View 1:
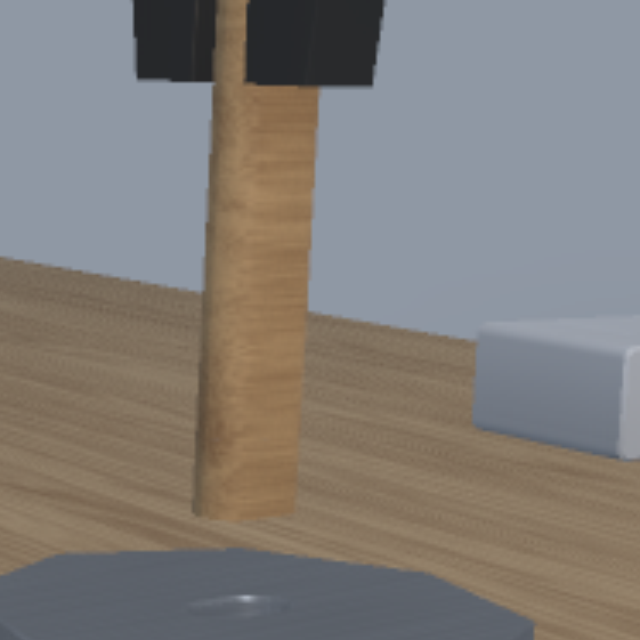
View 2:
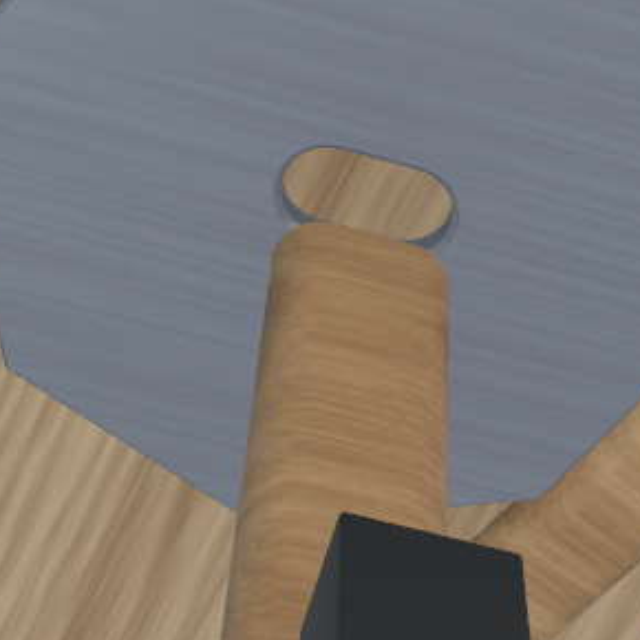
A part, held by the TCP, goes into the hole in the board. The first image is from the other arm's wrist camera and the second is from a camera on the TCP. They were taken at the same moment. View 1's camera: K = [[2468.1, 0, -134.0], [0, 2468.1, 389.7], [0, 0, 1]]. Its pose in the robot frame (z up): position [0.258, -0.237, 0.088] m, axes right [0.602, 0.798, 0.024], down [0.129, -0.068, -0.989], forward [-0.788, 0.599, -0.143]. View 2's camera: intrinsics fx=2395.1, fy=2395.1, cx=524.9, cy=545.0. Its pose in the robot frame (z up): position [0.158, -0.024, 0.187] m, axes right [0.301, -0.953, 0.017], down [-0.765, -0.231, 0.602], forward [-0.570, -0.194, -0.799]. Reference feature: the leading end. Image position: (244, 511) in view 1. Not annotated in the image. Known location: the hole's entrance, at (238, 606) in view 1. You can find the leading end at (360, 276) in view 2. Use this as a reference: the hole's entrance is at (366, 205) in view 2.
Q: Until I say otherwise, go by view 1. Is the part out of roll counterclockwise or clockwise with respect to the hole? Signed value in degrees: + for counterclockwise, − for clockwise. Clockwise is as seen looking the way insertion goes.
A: 0

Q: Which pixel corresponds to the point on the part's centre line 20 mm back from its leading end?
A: (253, 331)

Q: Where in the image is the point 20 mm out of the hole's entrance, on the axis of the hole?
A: (247, 428)

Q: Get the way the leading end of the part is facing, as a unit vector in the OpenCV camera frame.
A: [-0.03, 0.99, 0.15]

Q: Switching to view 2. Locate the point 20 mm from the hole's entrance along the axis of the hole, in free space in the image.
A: (356, 346)

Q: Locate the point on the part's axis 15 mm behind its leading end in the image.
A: (352, 388)

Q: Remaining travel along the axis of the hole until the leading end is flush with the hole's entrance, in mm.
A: 11 mm

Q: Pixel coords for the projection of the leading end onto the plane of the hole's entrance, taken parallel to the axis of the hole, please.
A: (365, 204)

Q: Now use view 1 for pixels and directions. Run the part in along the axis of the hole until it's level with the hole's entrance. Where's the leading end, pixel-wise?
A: (239, 606)
